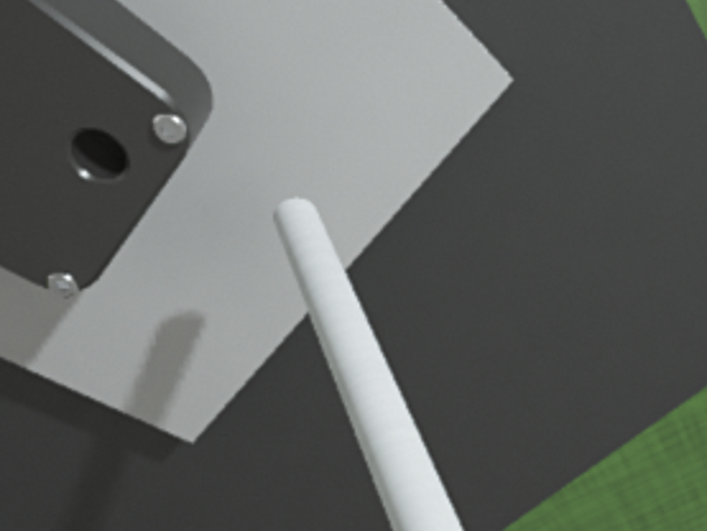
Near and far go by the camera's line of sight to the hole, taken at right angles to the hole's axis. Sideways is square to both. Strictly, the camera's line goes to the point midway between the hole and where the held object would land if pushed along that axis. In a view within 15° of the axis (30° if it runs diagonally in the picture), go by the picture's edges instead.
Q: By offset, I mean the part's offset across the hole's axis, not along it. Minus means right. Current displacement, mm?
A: -40.8 mm

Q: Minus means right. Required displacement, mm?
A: 40.8 mm

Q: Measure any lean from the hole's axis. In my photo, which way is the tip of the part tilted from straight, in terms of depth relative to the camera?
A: Toward the camera

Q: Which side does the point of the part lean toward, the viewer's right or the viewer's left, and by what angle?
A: The viewer's left, 20°

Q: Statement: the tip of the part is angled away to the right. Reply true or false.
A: false

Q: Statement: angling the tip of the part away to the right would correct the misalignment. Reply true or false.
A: true
